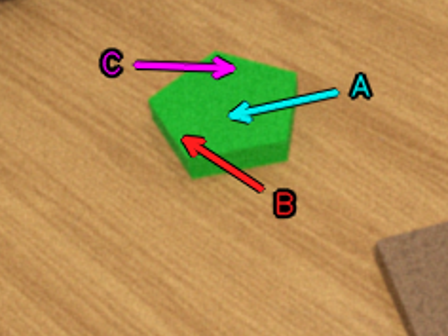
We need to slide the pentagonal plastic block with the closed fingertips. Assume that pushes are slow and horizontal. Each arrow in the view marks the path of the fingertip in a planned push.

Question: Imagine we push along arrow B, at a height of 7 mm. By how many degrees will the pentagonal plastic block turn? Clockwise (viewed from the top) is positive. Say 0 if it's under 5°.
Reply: 35
